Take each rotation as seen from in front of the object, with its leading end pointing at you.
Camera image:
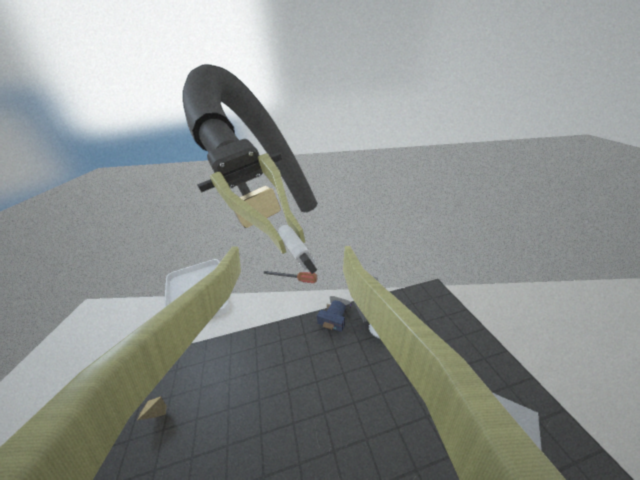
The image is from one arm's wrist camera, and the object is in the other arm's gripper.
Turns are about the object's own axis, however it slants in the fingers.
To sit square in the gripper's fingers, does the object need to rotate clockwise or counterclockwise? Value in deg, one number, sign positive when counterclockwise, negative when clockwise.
-13

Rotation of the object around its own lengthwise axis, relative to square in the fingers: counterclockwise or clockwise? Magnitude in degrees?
13° counterclockwise
